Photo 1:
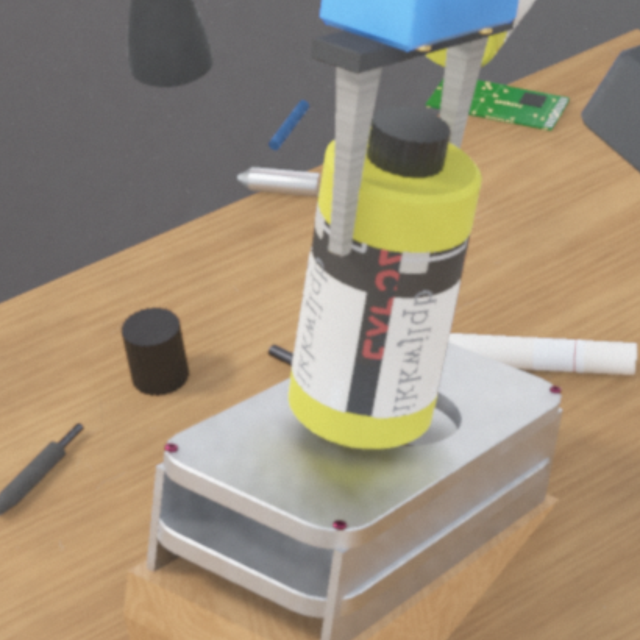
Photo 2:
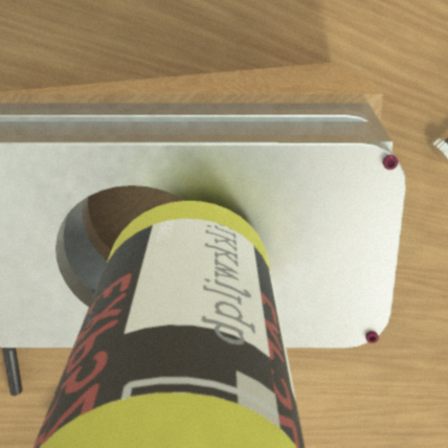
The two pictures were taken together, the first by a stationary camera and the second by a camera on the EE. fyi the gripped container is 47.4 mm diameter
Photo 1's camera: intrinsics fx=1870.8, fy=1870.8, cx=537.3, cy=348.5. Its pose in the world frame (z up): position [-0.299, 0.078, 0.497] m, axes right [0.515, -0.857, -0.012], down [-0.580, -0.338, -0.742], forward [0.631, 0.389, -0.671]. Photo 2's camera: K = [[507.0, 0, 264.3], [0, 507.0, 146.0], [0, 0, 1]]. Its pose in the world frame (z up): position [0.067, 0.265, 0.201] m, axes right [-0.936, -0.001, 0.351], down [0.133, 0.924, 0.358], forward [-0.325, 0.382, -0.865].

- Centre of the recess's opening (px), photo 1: (385, 409)
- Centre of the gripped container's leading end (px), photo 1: (359, 409)
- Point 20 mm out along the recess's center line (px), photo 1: (393, 355)
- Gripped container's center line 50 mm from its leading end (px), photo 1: (383, 278)
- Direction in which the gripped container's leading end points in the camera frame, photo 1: [-0.20, 0.84, 0.51]
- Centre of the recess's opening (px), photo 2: (140, 260)
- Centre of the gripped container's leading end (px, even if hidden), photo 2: (190, 271)
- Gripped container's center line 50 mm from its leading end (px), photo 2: (178, 400)
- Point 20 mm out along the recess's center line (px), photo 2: (123, 303)
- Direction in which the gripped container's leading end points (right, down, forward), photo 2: [-0.09, -0.30, 0.95]
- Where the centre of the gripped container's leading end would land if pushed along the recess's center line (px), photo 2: (192, 260)
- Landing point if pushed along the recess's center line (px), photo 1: (357, 424)

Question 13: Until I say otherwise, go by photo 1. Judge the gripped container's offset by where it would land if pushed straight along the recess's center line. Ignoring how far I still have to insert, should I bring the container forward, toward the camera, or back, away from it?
I should bring it back.

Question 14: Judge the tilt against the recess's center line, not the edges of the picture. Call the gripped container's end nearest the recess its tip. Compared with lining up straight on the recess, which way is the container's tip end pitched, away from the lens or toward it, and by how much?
Away from the lens, 7.1°

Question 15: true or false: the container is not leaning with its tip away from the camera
false

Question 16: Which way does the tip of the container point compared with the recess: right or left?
Left

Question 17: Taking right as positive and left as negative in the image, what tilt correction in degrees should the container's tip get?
1.6°

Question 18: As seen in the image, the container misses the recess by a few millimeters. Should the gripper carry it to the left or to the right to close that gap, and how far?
To the right, 8.3 mm

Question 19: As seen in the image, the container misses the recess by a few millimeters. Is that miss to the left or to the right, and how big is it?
To the left, 8.3 mm

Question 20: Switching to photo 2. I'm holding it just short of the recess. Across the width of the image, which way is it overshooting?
To the right.

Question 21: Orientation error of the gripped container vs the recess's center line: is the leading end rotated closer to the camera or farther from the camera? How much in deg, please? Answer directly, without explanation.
Farther, 6.4 degrees

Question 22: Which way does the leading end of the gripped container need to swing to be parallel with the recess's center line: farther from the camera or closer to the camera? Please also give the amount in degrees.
Closer, 6.4 degrees
